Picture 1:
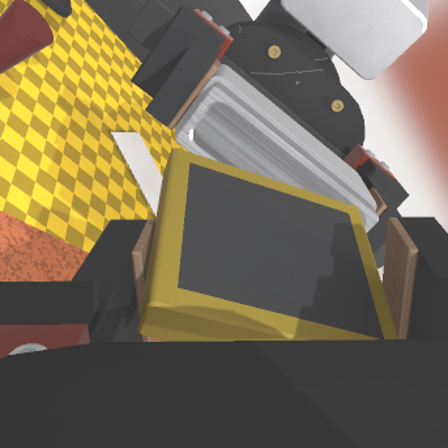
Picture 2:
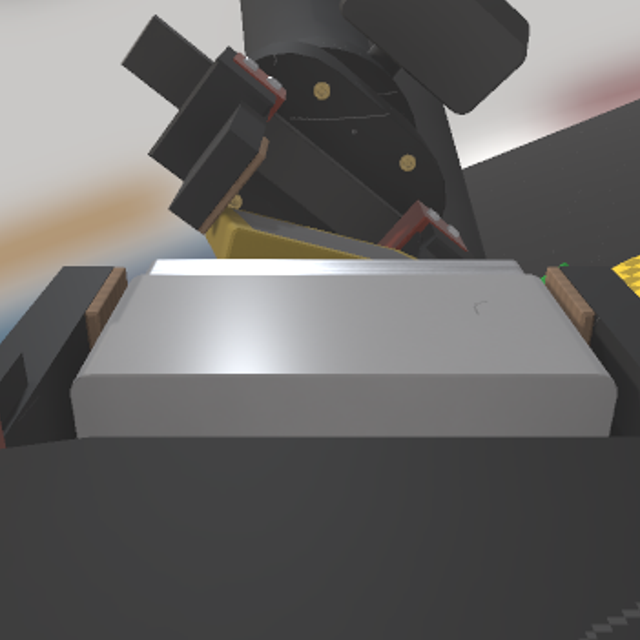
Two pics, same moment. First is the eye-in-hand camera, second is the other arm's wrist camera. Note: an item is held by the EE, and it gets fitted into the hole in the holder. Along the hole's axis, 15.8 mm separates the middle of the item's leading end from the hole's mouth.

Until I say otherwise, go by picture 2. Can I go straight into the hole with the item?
No. Swing the item's tail end 13° right and 10° closer to the camera, pivoting on its leading end. Roll it 17° clockwise, as seen from its tail end. Shift the item 5 mm left and 2 mm closer to the camera. Then slide it straight in.
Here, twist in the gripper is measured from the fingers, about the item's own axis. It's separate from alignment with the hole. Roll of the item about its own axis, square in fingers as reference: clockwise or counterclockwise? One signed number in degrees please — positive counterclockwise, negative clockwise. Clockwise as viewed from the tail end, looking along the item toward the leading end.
-23
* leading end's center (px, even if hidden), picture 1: x=264, y=191
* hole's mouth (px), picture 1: x=280, y=180
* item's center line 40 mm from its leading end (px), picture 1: x=274, y=306
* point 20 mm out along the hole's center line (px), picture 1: x=284, y=204
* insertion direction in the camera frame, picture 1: [0.00, -0.41, 0.91]
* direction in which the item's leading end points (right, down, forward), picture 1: [-0.04, -0.65, 0.76]
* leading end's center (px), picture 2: x=358, y=282
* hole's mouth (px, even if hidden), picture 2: x=333, y=310
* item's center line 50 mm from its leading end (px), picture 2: x=307, y=245
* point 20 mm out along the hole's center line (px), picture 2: x=331, y=267
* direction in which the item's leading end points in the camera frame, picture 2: [0.20, 0.23, -0.95]
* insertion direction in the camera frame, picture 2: [0.00, 0.43, -0.90]
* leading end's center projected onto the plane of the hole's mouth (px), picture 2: x=363, y=317
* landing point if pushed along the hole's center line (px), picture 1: x=263, y=173
